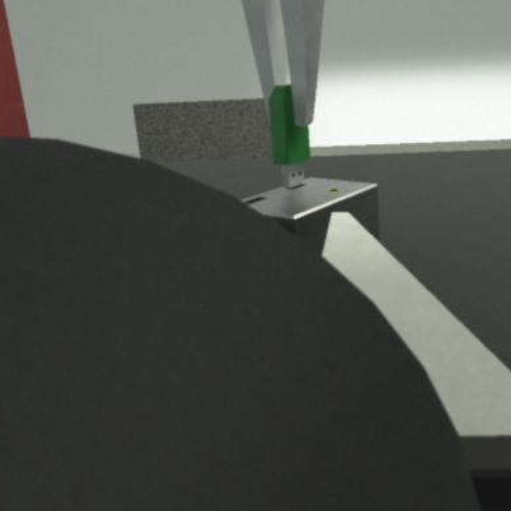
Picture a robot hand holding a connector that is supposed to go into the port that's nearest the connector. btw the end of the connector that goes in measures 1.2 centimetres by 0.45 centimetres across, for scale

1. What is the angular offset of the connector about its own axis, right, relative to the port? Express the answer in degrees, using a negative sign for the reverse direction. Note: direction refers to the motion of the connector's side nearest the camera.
0
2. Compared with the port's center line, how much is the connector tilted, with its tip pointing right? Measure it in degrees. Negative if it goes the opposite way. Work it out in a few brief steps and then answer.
Tip at (293, 185)
30 mm back along its center line: (289, 124)
If it were straight, that would be at (289, 124)
The difference has a component of 0.3 px right
At about 2.07 px/mm, that's 0.3 / 2.07 = 0.1 mm
Its tail end leans asin(0.1 / 30) = 0° that way
Answer: 0
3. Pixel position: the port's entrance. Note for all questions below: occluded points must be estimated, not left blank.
(296, 186)
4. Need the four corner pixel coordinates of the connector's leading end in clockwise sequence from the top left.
(282, 187), (297, 182), (304, 183), (289, 188)
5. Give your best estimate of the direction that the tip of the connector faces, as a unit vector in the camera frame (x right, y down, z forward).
[0.04, 0.96, 0.28]
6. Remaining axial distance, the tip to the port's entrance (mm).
2.1 mm
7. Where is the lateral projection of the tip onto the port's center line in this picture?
(296, 182)
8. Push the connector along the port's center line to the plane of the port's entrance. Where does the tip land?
(294, 189)
